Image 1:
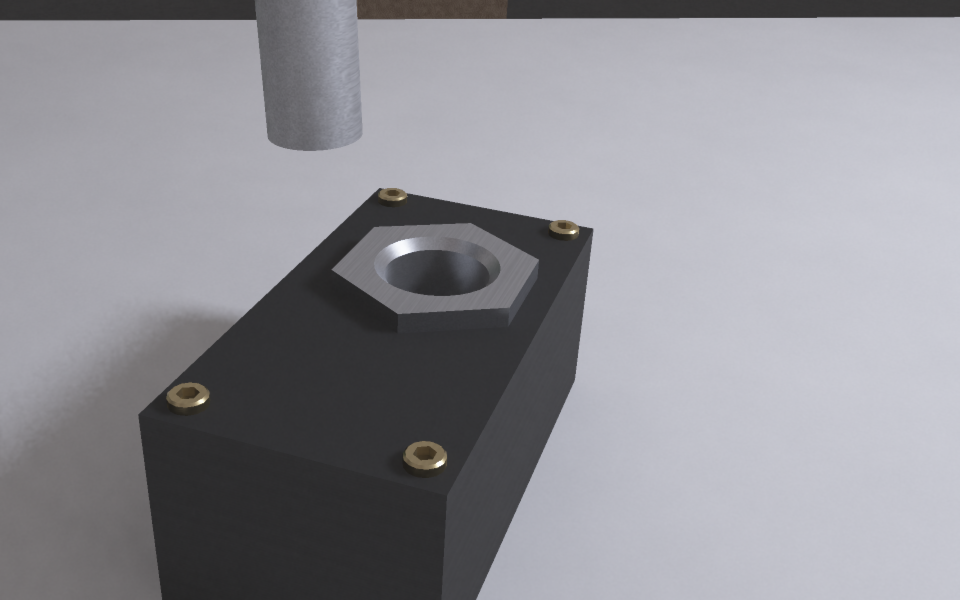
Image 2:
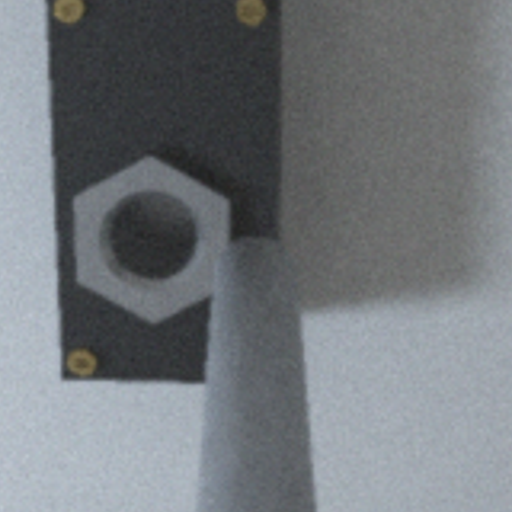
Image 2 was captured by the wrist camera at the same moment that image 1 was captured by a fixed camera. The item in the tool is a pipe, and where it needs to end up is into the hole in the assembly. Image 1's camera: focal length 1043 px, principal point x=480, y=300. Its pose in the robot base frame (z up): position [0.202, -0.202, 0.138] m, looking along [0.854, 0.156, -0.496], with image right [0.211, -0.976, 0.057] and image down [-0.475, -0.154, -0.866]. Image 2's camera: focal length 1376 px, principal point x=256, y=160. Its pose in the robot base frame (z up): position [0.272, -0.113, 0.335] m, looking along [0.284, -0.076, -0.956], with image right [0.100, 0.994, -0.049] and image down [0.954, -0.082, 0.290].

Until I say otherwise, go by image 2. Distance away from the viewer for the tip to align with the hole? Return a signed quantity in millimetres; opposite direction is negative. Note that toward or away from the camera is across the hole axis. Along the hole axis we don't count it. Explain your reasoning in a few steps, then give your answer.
Image 2: tip at x=256, y=275, hole at x=152, y=241
Image 1: tip at x=315, y=133, hole at x=437, y=264
Let g be the gap along the axis, d the offset away from image 2's camera, and s the offset to the right in image 2
s ≈ 23.7 mm
In image 2 it looks -0.3 mm out along the axis: 0.37 g + 0.93 d - 0.1 s = -0.3
In image 1 it looks 23.3 mm out along the axis: 0.88 g + 0.4 d + 0.25 s = 23.3
Solving: g = 22.9 mm, d = -6.9 mm
So: +6.9
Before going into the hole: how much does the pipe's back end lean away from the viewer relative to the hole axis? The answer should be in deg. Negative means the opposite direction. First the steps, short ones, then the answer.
If it were straight, the pipe would be seen about 22° from end-on
It's seen about 21° from end-on
Its back end leans 22 - 21 = 1° toward the viewer, so its tip points away from the viewer
So: -1
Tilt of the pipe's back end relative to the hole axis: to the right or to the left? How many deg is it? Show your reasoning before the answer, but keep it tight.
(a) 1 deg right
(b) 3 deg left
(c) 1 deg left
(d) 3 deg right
Tip at x=256, y=275
50 mm back along its center line: x=256, y=380
If it were straight, that would be at x=242, y=381
The difference has a component of 13.3 px to the right
At about 5.72 px/mm, that's 13.3 / 5.72 = 2.3 mm
Its back end leans asin(2.3 / 50) = 3° that way, so its tip points to the left
So: d
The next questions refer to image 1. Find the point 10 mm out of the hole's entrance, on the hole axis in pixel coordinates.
x=439, y=217
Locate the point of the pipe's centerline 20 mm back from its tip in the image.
x=307, y=26
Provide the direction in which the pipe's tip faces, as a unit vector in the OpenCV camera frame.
[-0.01, 0.87, 0.49]
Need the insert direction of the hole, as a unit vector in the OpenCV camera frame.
[-0.06, 0.87, 0.50]
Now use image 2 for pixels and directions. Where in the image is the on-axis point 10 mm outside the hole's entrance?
x=146, y=257
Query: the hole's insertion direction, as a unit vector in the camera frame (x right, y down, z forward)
[0.05, -0.29, 0.96]
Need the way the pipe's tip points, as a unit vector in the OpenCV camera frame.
[0.00, -0.29, 0.96]
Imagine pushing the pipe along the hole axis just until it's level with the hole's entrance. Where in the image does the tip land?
x=260, y=238
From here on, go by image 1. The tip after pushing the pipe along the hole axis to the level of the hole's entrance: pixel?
x=317, y=243
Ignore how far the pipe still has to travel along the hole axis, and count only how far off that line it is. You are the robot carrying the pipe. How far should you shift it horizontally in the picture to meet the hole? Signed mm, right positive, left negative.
+23.2 mm
